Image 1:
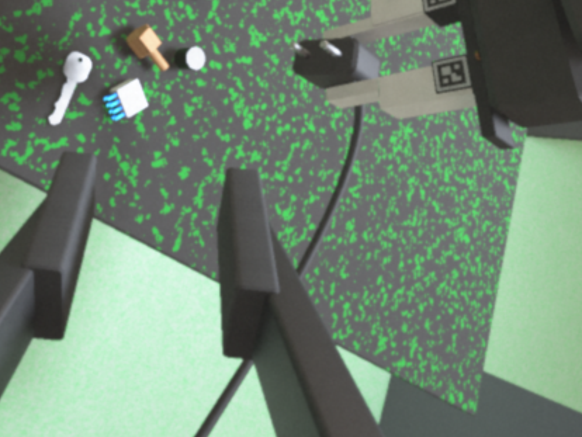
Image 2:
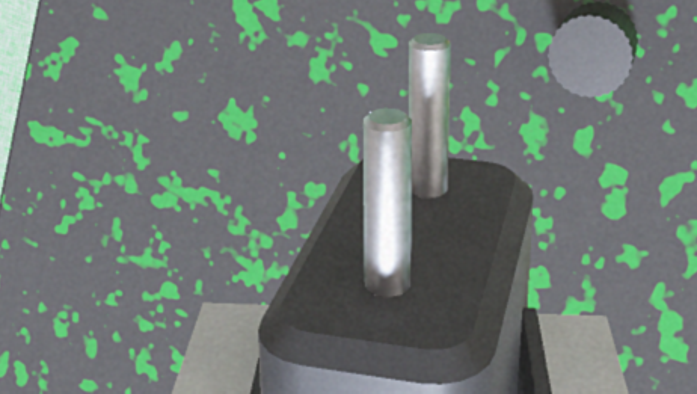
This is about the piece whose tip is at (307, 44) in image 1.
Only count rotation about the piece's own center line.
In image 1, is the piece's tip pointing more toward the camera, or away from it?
Toward
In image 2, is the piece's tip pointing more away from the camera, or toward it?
Toward
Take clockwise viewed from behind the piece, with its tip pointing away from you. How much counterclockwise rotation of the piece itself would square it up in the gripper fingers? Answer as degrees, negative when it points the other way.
-12
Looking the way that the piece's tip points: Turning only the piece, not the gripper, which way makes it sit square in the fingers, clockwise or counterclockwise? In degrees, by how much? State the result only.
12° clockwise
